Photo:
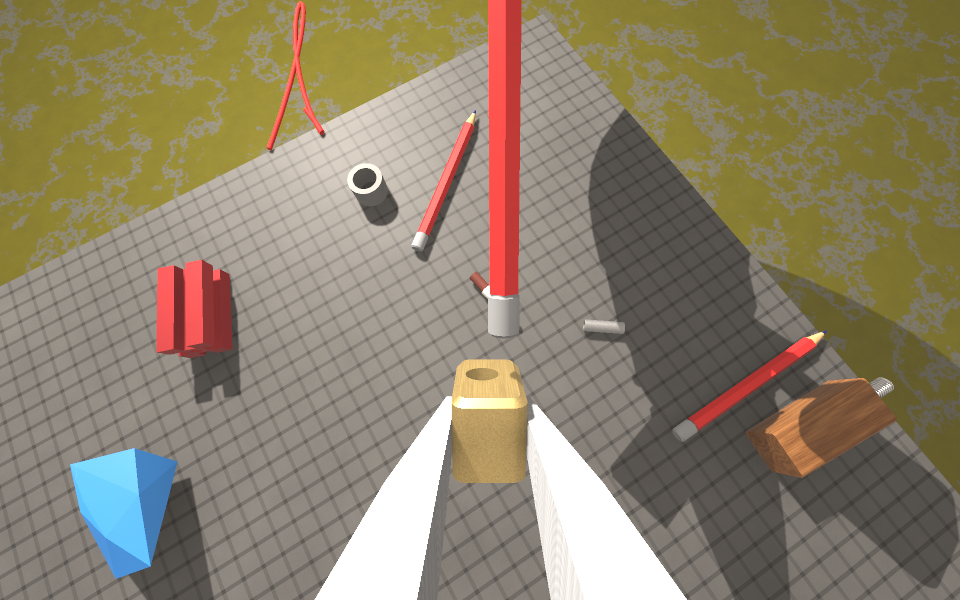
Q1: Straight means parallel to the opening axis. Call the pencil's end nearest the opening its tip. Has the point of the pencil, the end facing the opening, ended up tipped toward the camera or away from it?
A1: Away from it
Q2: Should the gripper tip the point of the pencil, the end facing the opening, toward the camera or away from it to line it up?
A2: Toward the camera
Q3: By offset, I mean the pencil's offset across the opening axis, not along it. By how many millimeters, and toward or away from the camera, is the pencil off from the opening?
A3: 4 mm toward the camera.
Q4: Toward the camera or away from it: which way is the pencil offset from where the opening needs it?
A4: Toward
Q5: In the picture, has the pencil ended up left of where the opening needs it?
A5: No
